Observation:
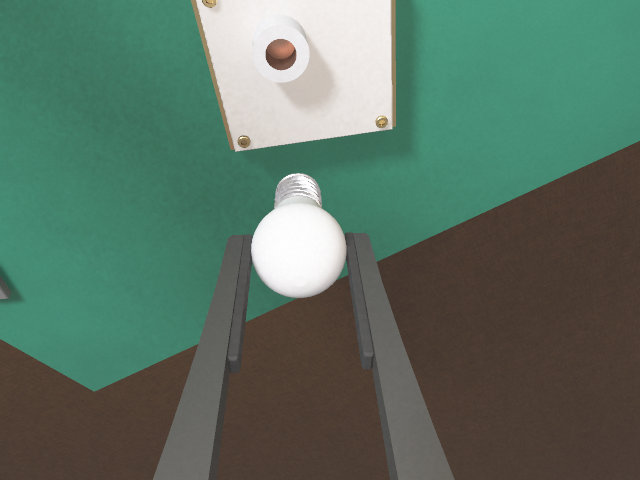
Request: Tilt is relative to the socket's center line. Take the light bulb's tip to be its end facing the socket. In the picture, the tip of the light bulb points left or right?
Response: right
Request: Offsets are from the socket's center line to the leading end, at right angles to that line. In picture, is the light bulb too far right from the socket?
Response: Yes
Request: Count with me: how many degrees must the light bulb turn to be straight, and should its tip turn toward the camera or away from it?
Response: 5.3 degrees, toward the camera.
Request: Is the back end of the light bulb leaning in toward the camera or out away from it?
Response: toward
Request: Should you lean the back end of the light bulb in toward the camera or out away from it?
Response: away
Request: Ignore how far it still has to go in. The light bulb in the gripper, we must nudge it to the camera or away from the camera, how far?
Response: To the camera, 3 mm.
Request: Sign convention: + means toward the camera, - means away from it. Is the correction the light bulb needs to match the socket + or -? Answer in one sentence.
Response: The correction is +.
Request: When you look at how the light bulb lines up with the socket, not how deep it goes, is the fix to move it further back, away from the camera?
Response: No
